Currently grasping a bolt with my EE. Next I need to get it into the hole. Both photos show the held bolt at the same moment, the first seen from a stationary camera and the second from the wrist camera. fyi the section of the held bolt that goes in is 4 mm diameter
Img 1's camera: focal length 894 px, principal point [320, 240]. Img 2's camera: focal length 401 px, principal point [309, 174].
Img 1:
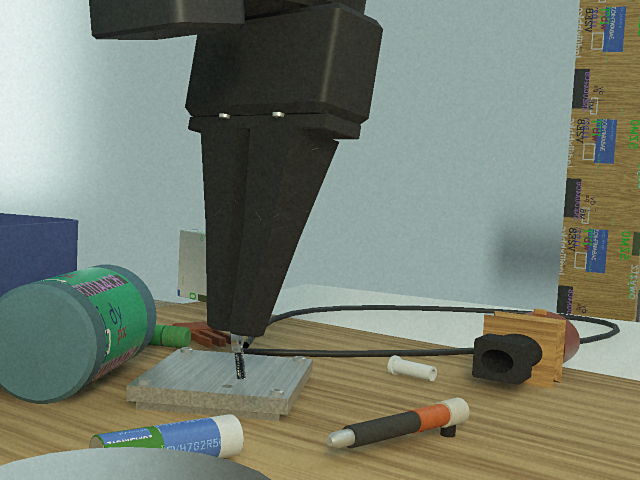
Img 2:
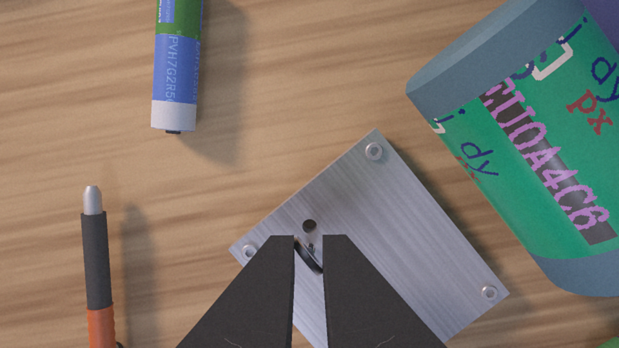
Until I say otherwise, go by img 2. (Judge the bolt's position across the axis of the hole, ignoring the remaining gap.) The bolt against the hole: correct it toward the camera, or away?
toward the camera

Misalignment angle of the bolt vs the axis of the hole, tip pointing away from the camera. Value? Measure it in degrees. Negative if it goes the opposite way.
11.6

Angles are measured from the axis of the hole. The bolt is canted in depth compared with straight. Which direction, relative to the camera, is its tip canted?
Away from the camera

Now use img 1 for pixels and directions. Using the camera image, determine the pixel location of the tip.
[241, 378]

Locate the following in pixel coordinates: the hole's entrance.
[227, 386]

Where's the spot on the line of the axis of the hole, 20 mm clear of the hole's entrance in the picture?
[229, 337]

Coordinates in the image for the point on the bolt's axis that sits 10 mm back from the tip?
[239, 355]

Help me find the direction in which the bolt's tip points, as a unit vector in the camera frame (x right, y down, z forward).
[0.08, 0.97, 0.23]

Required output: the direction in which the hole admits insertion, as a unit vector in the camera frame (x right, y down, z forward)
[-0.05, 1.00, 0.08]

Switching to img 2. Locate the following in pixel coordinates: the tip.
[309, 248]

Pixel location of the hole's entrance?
[309, 226]

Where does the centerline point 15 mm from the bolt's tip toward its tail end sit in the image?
[308, 254]

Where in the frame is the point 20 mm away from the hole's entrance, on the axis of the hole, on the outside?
[309, 243]

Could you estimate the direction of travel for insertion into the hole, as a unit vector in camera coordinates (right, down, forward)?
[0.01, -0.12, 0.99]

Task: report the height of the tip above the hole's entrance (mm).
3

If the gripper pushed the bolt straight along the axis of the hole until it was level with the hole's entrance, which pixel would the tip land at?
[309, 246]

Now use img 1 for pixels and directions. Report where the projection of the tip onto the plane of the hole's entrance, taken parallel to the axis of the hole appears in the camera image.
[241, 384]
